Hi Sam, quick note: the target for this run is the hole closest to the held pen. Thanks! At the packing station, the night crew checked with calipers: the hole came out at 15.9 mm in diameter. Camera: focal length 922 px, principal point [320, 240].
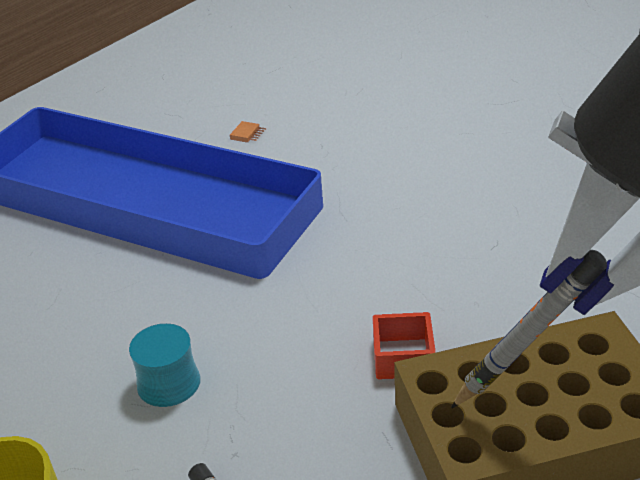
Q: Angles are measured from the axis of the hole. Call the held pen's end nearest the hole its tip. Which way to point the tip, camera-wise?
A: Toward the camera.
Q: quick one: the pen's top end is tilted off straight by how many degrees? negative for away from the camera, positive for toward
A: +4°
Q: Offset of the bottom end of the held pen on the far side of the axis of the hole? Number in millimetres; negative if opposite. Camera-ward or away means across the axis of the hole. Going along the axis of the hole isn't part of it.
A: 2.9
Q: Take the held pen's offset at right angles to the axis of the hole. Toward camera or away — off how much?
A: 2.9 mm away from the camera.
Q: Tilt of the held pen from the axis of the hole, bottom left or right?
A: left
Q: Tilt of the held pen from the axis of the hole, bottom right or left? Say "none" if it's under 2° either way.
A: left
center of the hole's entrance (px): [447, 414]
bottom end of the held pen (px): [451, 407]
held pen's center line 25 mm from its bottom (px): [477, 380]
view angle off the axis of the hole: 41°
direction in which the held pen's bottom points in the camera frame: [-0.40, 0.63, 0.66]
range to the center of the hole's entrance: 46.8 cm
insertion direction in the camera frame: [0.06, 0.78, 0.62]
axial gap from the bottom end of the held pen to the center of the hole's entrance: 1.8 mm
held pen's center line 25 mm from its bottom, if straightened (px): [453, 372]
